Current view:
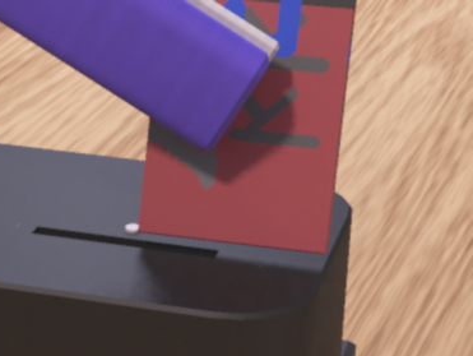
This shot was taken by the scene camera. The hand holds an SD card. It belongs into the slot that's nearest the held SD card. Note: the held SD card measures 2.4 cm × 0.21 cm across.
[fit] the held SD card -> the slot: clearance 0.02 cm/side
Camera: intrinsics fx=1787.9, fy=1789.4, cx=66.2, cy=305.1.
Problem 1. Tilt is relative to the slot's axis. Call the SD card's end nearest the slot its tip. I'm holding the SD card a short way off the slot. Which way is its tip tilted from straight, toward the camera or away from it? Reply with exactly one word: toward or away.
toward
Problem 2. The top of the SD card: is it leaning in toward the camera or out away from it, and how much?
Out away from the camera, 20 degrees
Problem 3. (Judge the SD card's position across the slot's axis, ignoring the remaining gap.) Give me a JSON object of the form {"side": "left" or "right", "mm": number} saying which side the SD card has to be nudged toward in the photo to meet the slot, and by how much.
{"side": "left", "mm": 14}
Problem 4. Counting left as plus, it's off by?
-14 mm
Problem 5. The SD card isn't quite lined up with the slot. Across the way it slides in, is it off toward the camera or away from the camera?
toward
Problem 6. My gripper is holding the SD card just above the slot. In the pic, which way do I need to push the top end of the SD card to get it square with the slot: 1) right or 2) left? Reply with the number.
2
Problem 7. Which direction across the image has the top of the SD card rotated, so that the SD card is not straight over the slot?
Right
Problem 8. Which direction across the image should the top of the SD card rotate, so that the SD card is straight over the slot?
Left
